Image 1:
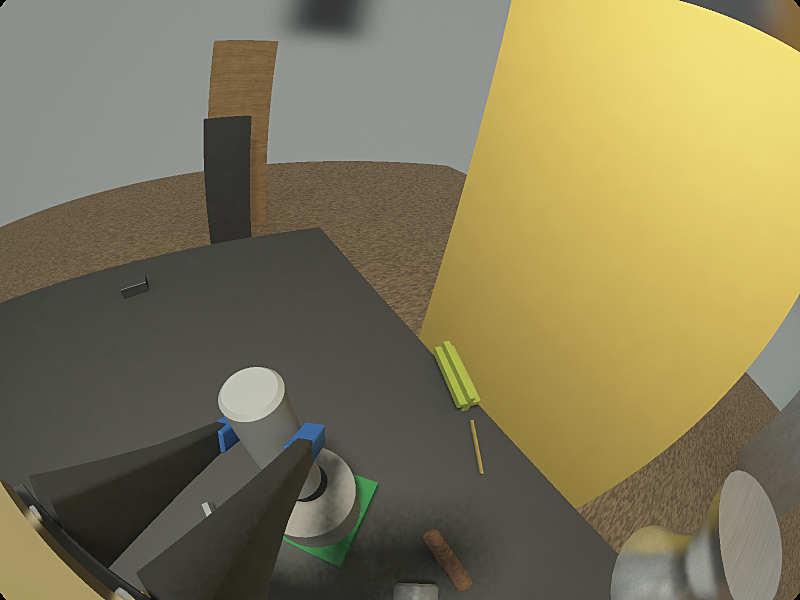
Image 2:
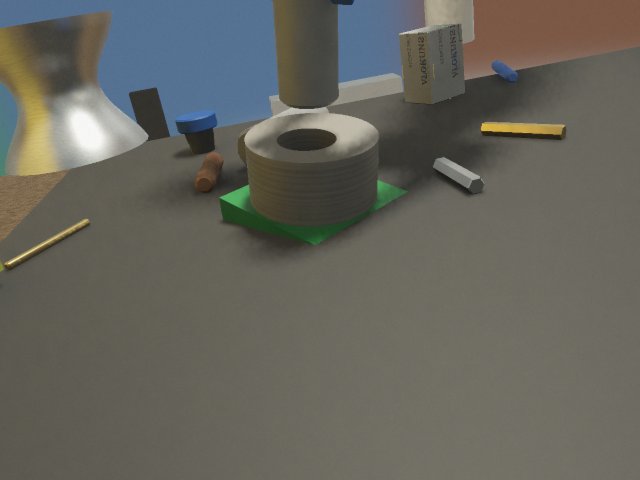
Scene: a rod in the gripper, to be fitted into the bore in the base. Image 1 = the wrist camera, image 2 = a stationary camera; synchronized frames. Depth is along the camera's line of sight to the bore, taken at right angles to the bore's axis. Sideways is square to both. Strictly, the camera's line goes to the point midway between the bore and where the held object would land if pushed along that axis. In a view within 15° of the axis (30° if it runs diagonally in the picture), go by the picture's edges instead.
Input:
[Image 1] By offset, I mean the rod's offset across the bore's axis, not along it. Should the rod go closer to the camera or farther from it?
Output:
Farther
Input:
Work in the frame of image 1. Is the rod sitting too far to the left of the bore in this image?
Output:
Yes
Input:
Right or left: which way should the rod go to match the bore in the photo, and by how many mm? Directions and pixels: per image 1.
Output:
Right, 2.8 mm
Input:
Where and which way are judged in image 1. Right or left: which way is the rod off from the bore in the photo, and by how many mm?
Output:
Left, 2.8 mm
